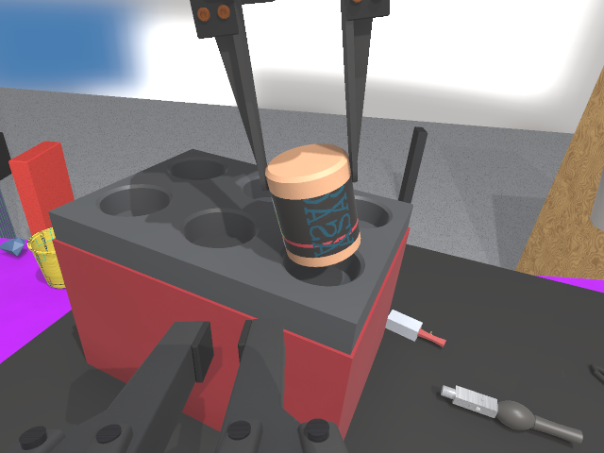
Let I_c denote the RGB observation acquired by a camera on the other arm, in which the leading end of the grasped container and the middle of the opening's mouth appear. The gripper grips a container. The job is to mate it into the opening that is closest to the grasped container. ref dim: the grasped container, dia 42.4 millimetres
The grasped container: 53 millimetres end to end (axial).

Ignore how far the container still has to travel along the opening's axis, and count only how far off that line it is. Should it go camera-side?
Yes.

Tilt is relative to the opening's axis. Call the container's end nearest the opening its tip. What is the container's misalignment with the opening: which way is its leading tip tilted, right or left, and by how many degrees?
Right, 16 degrees

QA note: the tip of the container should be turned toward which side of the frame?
Left

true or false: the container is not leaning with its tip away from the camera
false

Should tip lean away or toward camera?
toward

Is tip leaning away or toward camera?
away
